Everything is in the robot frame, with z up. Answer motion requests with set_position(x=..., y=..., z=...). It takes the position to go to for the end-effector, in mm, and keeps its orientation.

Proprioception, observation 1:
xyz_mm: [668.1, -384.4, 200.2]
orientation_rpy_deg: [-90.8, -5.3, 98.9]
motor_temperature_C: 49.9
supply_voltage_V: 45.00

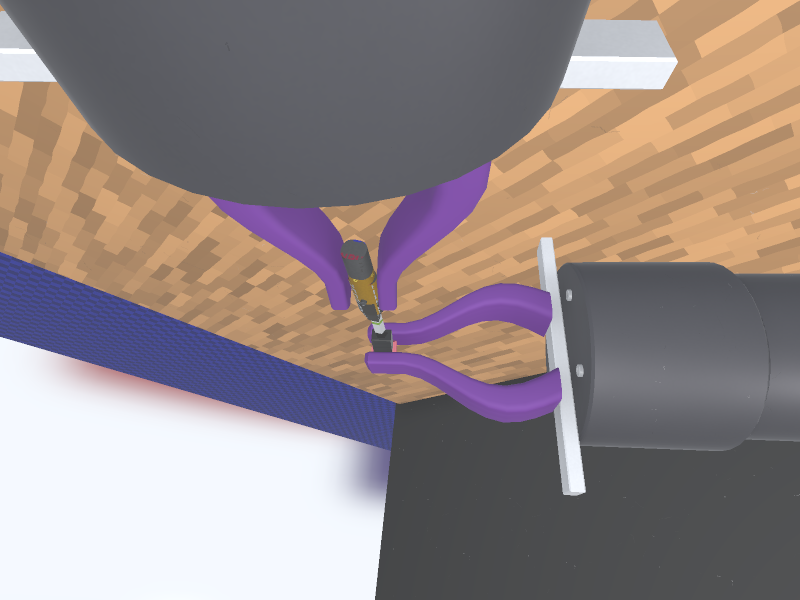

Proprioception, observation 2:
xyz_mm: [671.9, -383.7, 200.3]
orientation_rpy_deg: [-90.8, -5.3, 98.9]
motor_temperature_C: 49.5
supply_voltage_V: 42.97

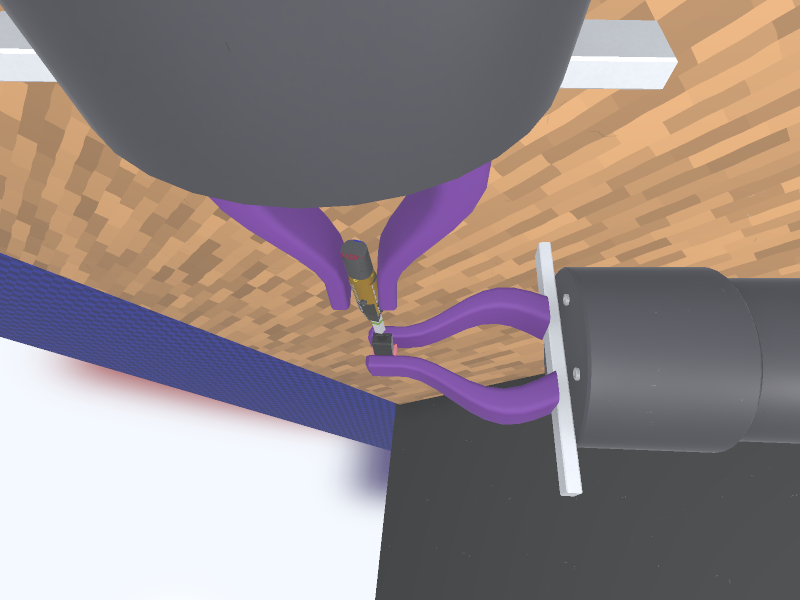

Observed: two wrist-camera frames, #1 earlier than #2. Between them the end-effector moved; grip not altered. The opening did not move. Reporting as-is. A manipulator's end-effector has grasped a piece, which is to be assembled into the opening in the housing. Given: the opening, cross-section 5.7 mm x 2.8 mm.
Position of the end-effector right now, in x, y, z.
[671.9, -383.7, 200.3]
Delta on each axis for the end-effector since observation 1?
[3.8, 0.7, 0.1]
